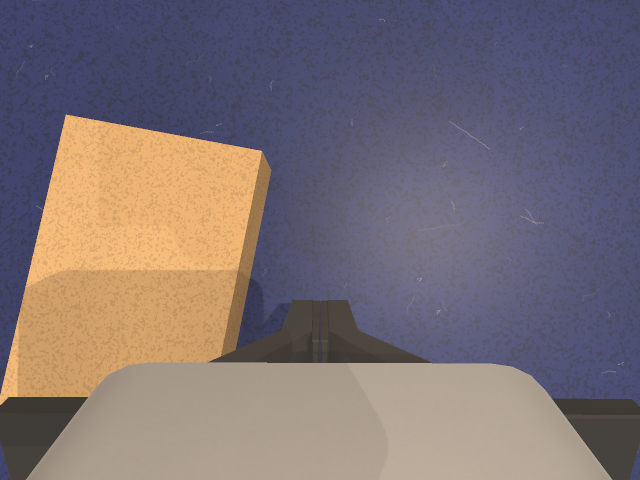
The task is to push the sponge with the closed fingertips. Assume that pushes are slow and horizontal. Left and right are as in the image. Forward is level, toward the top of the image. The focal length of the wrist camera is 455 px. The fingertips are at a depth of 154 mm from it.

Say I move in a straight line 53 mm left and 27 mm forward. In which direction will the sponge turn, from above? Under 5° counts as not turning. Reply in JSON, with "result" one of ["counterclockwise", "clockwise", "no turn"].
{"result": "counterclockwise"}

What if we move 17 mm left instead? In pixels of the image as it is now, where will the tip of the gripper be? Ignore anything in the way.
[268, 315]

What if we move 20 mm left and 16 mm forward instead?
[261, 269]

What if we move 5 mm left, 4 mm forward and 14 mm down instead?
[306, 301]

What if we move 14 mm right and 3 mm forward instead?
[361, 308]
